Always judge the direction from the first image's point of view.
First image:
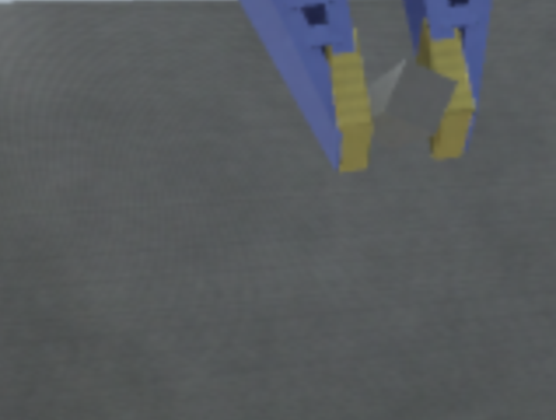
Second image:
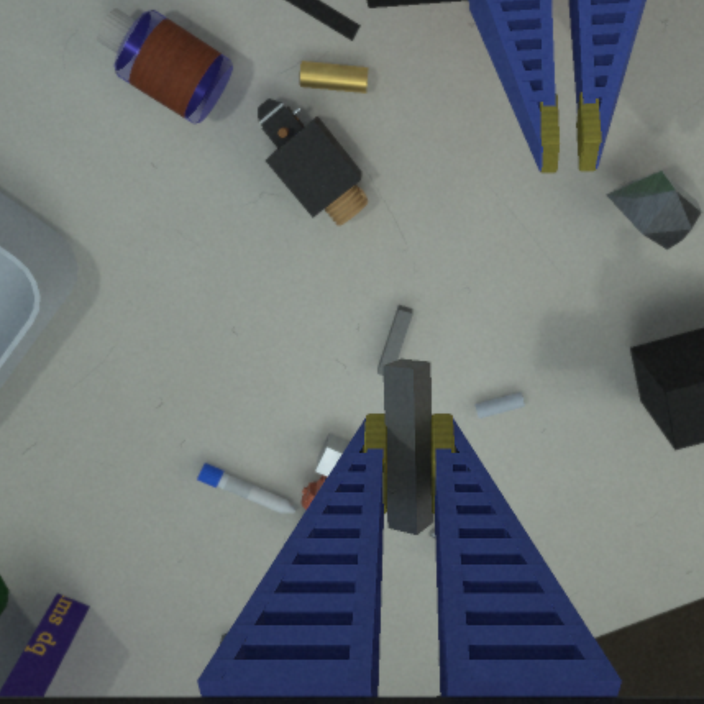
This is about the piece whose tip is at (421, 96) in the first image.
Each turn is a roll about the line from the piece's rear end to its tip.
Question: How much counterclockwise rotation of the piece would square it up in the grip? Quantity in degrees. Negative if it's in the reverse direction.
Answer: 31

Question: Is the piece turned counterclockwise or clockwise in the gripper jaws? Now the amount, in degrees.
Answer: 31 degrees clockwise
